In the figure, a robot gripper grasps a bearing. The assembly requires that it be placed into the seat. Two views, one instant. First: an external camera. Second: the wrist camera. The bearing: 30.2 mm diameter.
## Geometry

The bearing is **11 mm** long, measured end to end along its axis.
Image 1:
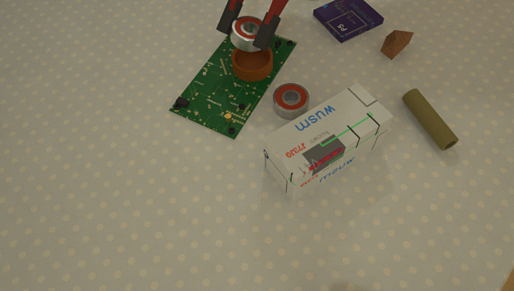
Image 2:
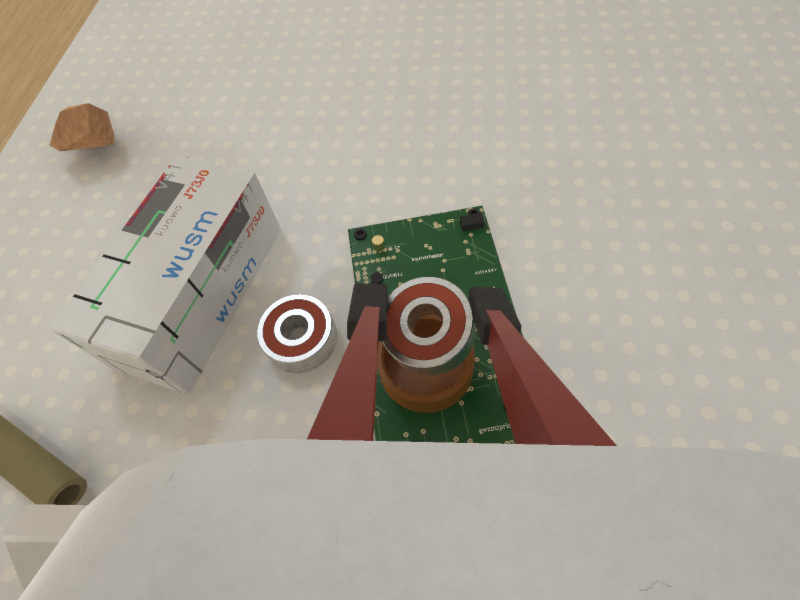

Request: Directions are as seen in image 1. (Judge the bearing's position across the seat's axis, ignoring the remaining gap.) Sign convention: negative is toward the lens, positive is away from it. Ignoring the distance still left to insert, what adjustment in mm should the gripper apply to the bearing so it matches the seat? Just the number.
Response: -1.5
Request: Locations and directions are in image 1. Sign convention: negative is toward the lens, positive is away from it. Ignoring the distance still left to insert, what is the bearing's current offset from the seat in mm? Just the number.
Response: 1.5
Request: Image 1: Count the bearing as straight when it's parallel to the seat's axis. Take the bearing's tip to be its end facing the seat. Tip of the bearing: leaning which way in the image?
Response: Left
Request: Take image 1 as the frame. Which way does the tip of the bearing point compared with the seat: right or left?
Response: Left
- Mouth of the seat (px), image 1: (252, 56)
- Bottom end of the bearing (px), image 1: (248, 38)
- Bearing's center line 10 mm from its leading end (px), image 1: (250, 29)
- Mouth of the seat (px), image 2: (424, 354)
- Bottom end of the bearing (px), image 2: (430, 331)
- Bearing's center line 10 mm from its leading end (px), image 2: (425, 321)
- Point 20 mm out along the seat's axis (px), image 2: (422, 330)
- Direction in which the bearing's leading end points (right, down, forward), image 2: [0.20, 0.35, 0.91]
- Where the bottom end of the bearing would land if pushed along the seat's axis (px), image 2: (431, 353)
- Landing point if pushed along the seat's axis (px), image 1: (249, 55)
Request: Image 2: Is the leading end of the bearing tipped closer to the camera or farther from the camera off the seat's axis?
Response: Farther
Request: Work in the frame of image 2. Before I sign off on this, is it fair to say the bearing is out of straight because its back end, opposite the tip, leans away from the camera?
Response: No
